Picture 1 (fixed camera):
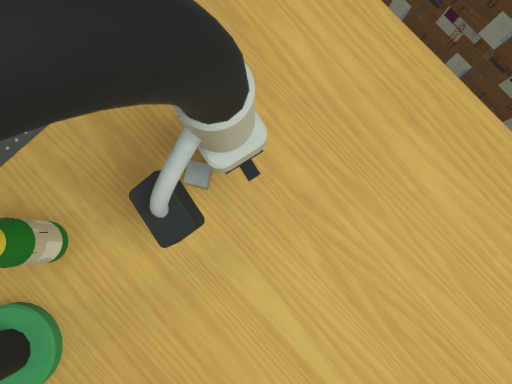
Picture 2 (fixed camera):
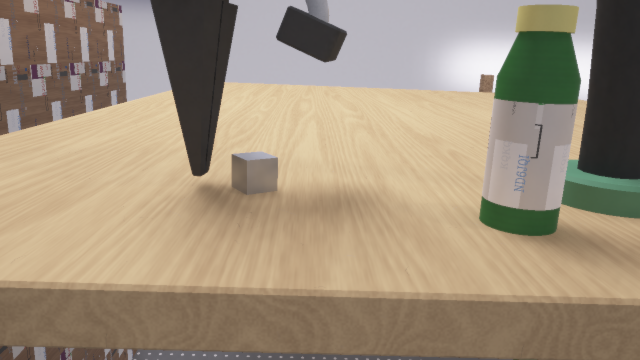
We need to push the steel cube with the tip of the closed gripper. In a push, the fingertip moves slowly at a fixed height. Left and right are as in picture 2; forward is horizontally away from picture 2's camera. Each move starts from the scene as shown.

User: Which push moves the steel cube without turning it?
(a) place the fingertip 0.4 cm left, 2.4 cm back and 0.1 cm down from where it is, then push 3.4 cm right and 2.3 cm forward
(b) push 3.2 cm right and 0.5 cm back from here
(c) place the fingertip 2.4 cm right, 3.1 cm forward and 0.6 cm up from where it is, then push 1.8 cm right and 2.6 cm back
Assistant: (b)

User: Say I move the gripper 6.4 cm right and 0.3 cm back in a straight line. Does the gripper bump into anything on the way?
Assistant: Yes.

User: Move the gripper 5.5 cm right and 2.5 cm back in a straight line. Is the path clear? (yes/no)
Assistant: no

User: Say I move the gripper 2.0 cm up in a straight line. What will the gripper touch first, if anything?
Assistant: Nothing
